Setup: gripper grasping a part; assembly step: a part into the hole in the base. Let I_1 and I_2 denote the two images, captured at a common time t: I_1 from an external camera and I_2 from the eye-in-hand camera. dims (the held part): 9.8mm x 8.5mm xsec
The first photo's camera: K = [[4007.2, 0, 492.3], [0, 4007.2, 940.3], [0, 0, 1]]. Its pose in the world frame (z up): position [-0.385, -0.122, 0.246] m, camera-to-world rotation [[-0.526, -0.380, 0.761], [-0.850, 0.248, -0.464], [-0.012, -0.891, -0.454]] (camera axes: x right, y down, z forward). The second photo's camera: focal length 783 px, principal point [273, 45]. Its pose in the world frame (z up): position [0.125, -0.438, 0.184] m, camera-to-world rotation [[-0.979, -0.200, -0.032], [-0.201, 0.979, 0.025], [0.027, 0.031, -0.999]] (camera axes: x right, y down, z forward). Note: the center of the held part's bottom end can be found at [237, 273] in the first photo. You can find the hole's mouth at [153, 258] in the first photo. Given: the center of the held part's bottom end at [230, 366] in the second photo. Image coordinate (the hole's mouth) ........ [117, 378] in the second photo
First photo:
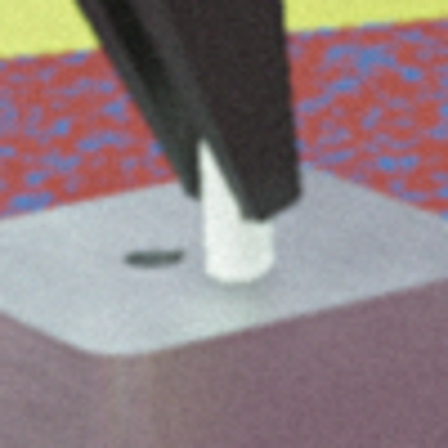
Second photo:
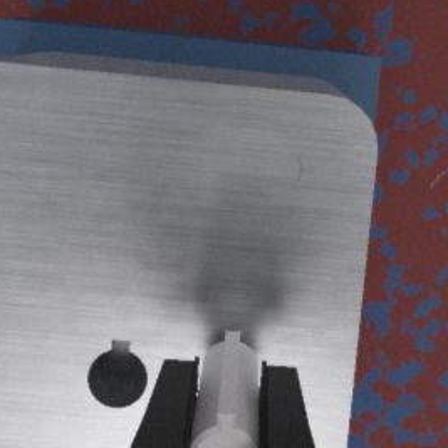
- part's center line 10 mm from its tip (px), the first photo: [234, 206]
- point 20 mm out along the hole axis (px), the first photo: [146, 126]
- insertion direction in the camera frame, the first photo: [0.01, 0.89, 0.45]
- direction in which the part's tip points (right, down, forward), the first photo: [0.02, 0.89, 0.46]
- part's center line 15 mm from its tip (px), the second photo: [226, 418]
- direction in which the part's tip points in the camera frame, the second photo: [-0.02, -0.04, 1.00]
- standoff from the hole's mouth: 1.1 mm
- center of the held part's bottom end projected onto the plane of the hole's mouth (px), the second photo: [230, 363]
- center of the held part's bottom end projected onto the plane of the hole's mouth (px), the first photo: [238, 280]
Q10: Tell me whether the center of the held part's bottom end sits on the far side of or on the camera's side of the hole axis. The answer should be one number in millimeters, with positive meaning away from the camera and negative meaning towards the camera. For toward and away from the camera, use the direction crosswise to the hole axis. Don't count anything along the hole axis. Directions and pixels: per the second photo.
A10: -5.9
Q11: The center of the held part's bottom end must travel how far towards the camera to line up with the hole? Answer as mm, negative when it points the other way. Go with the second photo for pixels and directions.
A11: -5.9
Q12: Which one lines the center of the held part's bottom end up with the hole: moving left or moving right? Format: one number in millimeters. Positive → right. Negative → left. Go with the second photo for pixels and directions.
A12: -16.1
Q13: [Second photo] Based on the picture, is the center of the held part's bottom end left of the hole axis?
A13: no
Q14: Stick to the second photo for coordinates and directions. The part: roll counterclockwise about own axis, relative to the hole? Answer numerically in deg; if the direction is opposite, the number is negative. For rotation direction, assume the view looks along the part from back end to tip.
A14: +2
